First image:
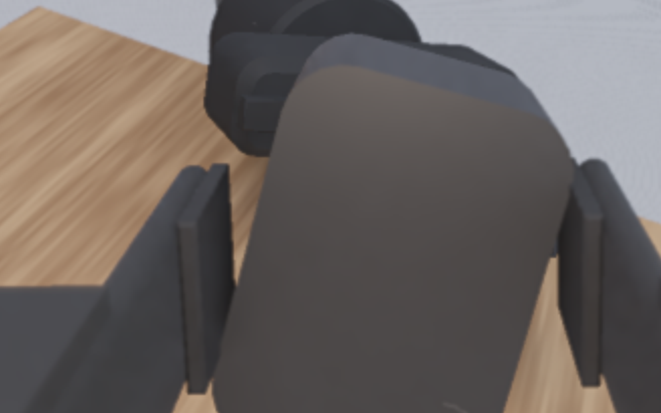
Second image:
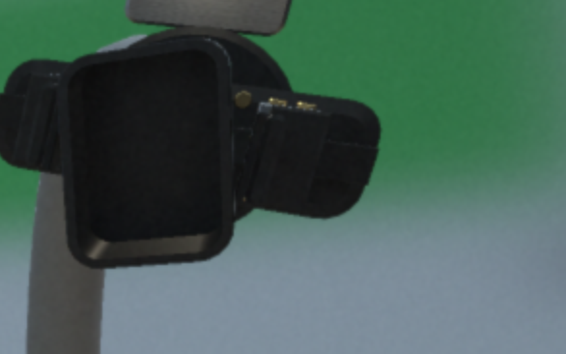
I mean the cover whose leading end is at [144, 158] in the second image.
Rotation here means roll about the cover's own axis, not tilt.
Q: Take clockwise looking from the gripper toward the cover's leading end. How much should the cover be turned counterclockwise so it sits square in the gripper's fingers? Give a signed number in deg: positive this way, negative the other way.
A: 16

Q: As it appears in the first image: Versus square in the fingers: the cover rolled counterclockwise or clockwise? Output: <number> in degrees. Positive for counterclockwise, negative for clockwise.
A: -16

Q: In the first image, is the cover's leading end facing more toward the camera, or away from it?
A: Away

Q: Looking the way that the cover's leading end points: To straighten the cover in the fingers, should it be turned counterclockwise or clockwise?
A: Counterclockwise

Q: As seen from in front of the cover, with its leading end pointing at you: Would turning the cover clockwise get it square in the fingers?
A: Yes
